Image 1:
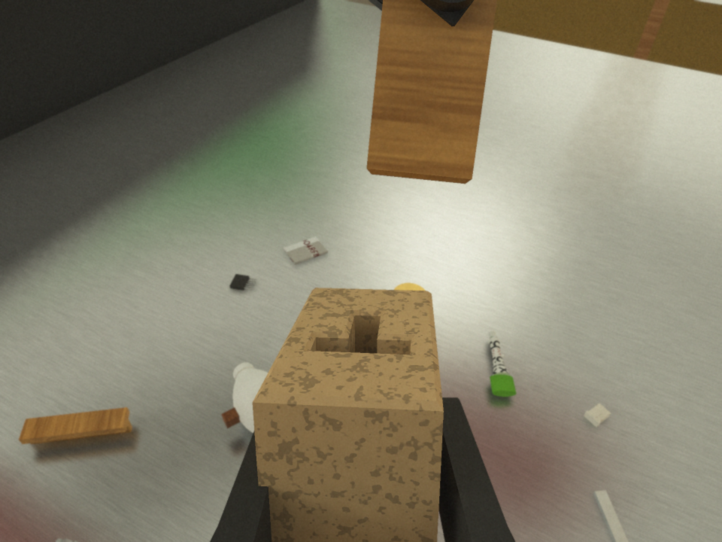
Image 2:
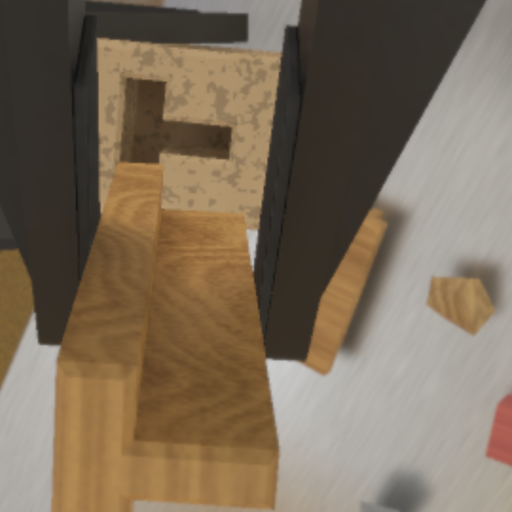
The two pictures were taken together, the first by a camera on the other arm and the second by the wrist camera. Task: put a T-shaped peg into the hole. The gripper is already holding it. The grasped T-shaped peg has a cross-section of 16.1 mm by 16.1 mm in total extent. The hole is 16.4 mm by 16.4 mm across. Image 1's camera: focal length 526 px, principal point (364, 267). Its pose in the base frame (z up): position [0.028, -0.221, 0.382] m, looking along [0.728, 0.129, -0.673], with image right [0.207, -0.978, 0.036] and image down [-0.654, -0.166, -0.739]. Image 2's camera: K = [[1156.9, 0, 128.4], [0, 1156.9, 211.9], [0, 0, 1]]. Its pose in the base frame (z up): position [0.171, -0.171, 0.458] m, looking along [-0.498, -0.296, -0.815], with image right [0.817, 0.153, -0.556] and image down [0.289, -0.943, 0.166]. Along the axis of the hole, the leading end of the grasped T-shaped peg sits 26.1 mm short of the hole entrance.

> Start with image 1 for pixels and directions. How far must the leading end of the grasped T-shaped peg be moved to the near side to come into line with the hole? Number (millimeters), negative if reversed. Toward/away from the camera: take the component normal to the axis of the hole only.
4

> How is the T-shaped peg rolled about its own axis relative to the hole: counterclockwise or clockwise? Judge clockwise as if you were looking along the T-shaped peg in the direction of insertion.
counterclockwise

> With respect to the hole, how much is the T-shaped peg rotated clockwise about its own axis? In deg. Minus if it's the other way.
-2

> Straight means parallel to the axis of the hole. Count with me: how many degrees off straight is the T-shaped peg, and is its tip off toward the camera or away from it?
6 degrees, toward the camera.

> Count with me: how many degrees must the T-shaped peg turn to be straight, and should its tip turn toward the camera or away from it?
6 degrees, away from the camera.

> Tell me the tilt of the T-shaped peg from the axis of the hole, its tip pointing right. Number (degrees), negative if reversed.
-5

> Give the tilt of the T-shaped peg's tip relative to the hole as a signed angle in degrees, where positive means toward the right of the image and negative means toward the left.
-5°

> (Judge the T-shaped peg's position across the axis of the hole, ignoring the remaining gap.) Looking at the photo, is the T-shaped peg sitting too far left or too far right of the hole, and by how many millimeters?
Too far right, 9 mm

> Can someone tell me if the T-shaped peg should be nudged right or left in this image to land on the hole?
It should be nudged left.
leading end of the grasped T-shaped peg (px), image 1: (416, 177)
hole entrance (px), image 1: (363, 329)
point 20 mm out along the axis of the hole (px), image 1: (363, 218)
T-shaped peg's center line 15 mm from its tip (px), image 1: (427, 83)
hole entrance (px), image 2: (175, 138)
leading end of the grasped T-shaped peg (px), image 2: (178, 226)
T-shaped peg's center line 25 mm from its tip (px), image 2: (175, 287)
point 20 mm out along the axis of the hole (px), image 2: (158, 152)
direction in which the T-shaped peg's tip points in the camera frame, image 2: [0.06, -0.25, 0.97]
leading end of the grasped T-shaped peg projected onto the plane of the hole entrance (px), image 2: (198, 197)
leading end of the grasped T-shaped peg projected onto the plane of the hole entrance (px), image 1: (412, 321)

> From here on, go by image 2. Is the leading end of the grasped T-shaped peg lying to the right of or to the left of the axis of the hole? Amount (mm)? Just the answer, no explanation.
right, 3 mm
